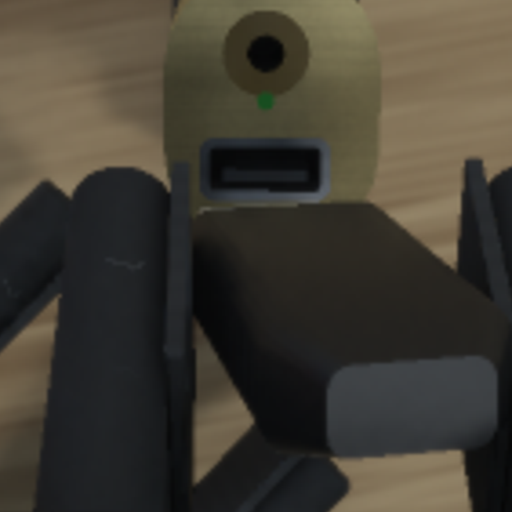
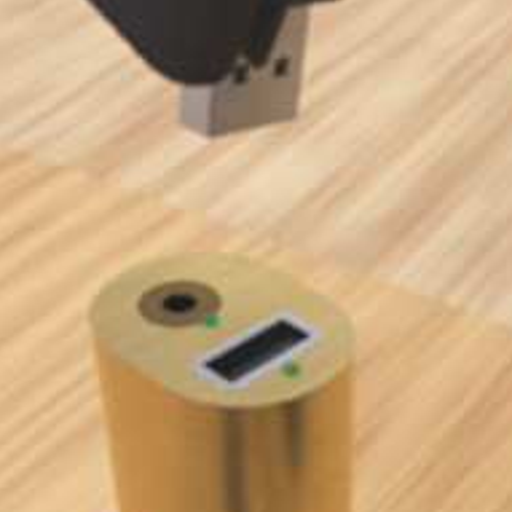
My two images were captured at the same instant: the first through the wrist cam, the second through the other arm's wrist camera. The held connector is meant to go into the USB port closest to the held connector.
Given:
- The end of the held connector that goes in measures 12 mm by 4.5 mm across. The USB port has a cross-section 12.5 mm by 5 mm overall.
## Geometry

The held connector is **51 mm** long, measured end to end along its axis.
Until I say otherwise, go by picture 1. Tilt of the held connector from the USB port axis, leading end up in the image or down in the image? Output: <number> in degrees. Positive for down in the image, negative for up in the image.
0

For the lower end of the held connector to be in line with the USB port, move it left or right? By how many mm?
1.1 mm right

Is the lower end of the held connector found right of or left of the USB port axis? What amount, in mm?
1.1 mm left
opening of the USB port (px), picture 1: (265, 169)
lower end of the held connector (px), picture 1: (259, 226)
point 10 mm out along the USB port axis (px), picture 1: (266, 188)
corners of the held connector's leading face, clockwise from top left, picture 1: (197, 207), (319, 200), (319, 246), (198, 253)
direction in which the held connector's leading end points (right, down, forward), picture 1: [-0.20, -0.09, 0.98]
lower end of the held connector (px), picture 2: (238, 123)
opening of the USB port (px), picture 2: (257, 350)
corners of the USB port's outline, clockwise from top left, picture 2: (200, 365), (282, 318), (313, 335), (231, 384)
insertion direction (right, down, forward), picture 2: [0.00, 0.74, 0.68]
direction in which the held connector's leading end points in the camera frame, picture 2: [-0.14, 0.81, 0.57]
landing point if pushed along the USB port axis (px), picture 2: (250, 354)
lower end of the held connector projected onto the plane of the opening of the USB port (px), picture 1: (255, 169)

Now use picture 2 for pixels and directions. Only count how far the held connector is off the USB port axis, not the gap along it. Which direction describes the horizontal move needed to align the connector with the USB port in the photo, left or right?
Right

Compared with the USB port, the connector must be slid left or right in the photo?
Right
